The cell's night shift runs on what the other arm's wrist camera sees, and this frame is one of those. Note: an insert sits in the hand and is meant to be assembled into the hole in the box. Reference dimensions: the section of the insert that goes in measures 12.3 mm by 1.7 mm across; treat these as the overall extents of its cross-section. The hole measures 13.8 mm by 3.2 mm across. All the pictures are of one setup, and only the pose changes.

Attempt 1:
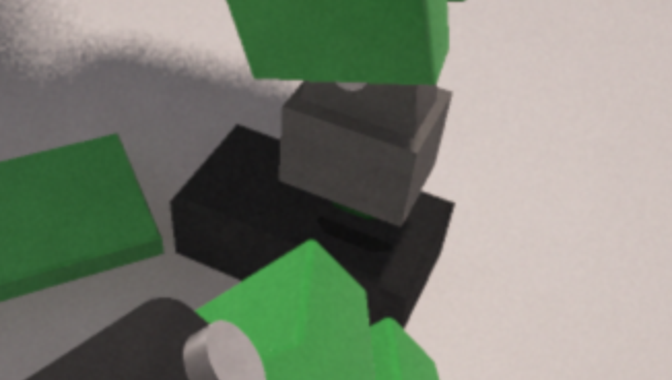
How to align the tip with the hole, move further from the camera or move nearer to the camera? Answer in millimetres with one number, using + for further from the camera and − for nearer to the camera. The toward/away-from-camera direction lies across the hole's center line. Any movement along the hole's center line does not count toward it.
0
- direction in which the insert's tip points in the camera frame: [-0.03, 0.67, 0.74]

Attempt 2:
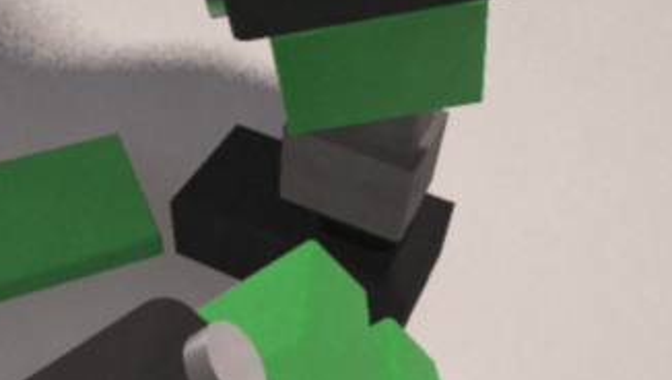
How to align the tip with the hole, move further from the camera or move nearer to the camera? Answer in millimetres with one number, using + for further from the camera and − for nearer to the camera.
0
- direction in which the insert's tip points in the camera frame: [-0.03, 0.67, 0.74]

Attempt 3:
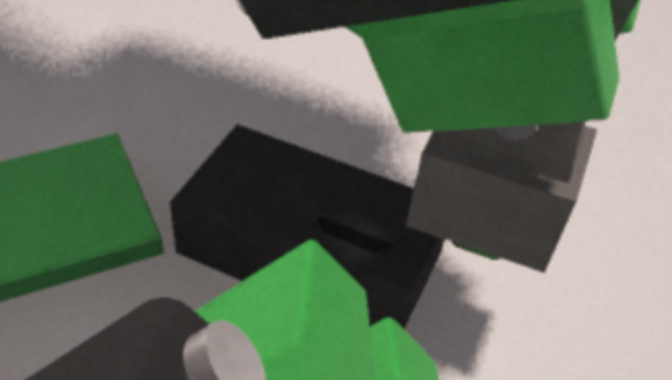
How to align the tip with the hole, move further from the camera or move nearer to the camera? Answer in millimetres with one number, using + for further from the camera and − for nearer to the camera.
3
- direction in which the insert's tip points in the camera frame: [-0.01, 0.66, 0.75]

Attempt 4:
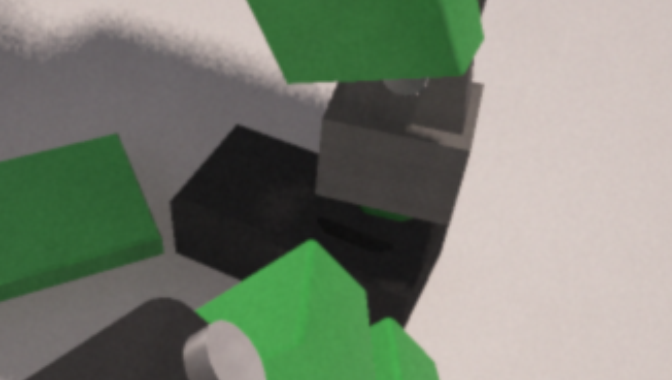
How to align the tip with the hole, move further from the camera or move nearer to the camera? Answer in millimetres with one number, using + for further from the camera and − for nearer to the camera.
1
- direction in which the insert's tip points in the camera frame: [-0.03, 0.67, 0.74]

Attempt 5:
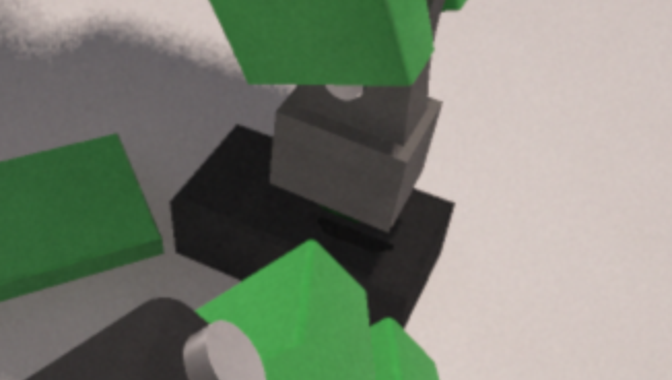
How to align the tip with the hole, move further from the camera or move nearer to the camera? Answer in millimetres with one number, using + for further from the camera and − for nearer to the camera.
-1
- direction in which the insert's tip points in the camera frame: [-0.07, 0.66, 0.75]

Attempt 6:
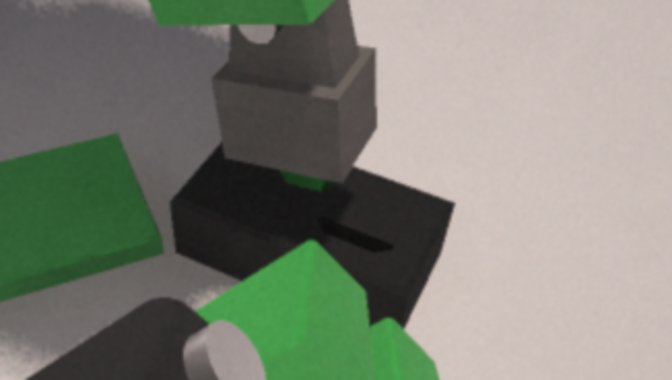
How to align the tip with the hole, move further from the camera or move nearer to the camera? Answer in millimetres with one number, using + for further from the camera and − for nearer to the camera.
-4
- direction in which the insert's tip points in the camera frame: [0.09, 0.75, 0.66]

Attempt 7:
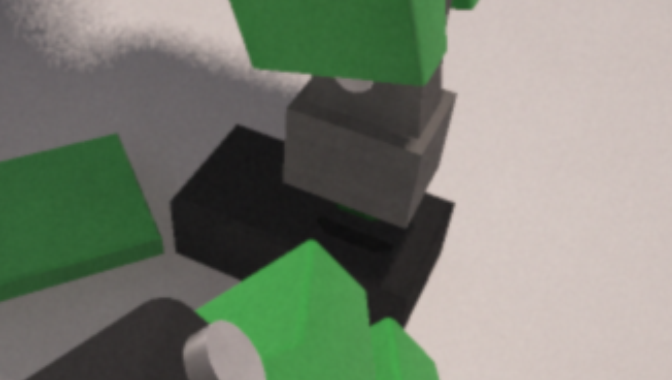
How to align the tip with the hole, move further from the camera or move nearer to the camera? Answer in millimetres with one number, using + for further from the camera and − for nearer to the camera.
0
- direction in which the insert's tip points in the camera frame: [-0.03, 0.67, 0.74]

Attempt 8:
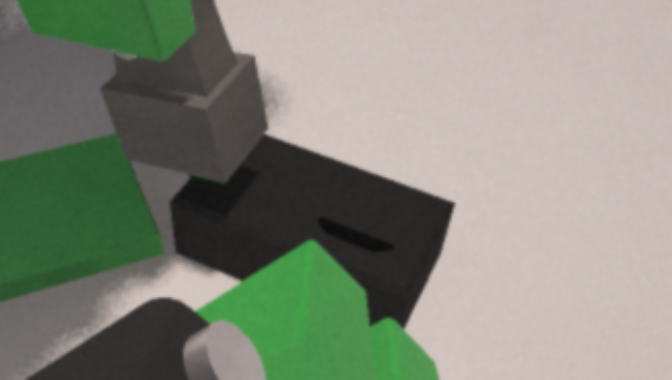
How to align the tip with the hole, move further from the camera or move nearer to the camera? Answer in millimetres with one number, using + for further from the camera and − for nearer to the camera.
-11
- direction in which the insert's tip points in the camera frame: [0.14, 0.71, 0.69]
